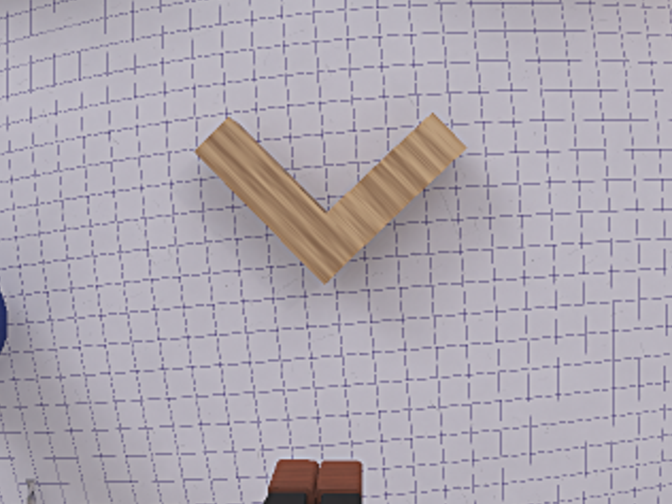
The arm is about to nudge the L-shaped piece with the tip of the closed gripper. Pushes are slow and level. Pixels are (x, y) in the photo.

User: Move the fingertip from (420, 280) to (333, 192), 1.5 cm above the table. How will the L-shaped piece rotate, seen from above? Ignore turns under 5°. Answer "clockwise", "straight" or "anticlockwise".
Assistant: straight
